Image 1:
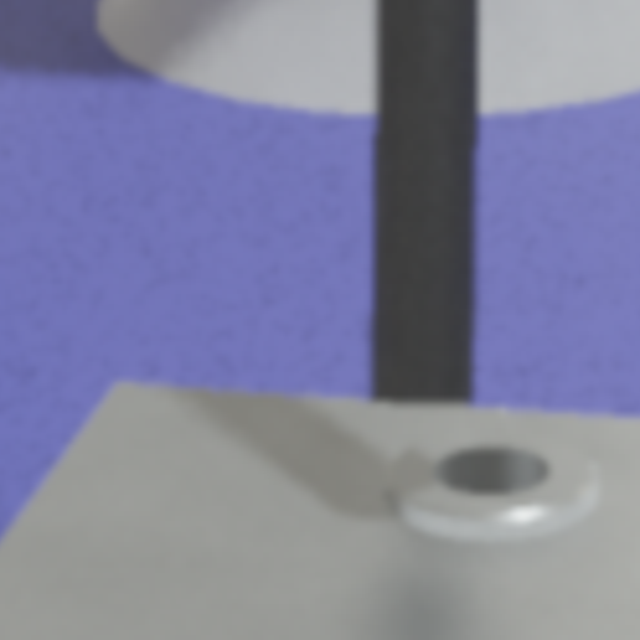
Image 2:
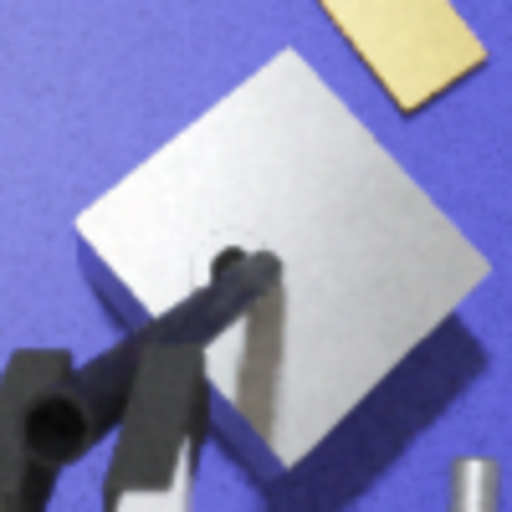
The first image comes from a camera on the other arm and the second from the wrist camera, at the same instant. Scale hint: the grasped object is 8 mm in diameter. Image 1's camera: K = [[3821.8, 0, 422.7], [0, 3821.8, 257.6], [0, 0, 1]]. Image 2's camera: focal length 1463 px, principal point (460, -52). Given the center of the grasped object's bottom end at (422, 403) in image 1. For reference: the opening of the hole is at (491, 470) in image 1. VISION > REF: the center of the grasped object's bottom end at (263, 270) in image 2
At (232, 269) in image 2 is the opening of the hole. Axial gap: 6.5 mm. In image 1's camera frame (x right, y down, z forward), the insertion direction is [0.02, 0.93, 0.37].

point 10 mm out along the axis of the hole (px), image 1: (489, 350)
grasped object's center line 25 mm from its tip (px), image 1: (426, 73)
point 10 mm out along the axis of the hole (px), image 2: (236, 259)
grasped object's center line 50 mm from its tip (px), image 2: (210, 310)
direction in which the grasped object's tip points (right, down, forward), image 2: [0.03, 0.09, 1.00]
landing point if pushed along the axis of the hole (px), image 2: (259, 277)
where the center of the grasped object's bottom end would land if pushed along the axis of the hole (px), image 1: (423, 482)

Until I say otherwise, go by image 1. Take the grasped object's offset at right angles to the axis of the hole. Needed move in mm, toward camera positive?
-1.9 mm

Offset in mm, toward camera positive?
1.9 mm

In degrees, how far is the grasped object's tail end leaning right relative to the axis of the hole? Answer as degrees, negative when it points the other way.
2

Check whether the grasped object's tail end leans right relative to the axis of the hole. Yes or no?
yes

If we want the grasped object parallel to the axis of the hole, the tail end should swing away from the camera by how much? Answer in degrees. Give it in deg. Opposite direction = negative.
-23

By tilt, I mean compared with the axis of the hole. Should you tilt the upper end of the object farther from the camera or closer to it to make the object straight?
closer

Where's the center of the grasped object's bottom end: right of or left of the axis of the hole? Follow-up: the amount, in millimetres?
left, 5.2 mm

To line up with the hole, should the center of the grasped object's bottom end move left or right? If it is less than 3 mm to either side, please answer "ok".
right
